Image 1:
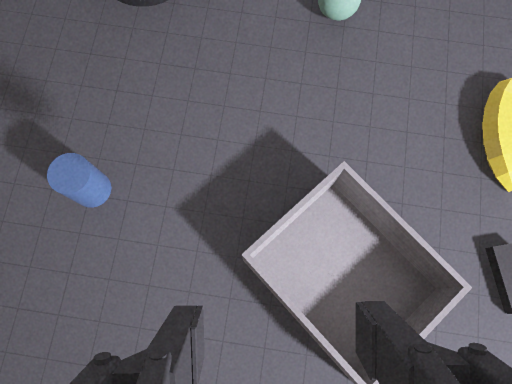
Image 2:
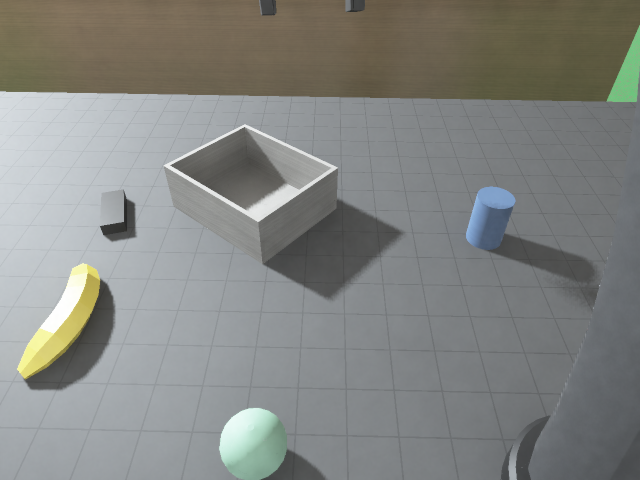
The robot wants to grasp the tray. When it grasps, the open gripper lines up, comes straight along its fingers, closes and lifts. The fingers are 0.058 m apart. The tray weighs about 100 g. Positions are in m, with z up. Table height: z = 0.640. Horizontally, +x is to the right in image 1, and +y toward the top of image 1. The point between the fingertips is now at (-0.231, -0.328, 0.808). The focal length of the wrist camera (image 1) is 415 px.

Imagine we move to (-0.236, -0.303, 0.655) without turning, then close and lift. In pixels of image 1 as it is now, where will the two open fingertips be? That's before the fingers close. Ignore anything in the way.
(221, 280) and (298, 278)

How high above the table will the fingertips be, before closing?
0.015 m

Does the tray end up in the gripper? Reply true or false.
true
